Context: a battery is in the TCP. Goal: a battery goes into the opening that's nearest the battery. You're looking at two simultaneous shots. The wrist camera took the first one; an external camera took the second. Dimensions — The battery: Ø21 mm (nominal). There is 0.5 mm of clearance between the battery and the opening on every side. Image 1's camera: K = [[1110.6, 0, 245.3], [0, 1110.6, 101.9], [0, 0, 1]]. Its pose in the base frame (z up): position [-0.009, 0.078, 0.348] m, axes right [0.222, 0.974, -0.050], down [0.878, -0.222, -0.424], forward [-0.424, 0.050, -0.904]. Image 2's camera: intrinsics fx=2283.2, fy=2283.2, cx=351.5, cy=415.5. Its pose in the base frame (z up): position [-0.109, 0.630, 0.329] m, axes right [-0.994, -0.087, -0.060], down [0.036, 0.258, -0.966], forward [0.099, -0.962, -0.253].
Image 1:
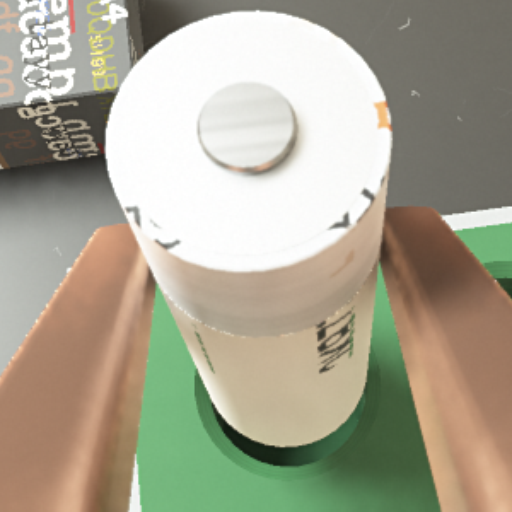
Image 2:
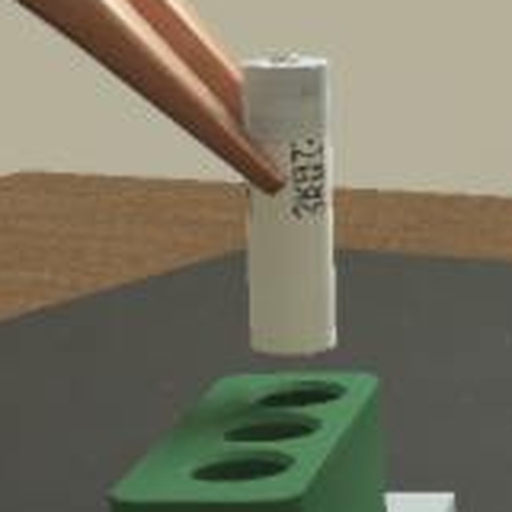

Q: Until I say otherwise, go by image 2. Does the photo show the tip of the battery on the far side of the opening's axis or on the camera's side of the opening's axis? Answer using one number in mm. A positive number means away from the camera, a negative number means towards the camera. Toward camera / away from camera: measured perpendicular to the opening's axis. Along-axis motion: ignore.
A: 0.0

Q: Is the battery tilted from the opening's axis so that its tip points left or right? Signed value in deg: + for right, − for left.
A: -2.1

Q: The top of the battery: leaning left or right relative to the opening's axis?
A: Right

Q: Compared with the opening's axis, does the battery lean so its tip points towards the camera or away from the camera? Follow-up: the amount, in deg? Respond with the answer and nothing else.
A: Towards, 0.5°

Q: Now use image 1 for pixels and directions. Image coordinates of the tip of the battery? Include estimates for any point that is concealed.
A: (285, 363)

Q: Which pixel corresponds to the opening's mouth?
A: (287, 382)

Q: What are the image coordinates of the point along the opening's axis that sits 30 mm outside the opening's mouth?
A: (282, 331)

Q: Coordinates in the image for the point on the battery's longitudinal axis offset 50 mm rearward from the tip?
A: (263, 227)

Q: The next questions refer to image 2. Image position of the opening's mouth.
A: (296, 393)

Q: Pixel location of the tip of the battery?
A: (293, 346)

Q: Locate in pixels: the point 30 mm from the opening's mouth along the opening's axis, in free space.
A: (288, 275)

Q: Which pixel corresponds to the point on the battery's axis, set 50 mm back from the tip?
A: (287, 144)

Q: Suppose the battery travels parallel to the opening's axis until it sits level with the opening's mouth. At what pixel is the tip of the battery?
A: (296, 393)

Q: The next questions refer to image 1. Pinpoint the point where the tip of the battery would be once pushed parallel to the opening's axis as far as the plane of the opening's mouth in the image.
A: (287, 382)
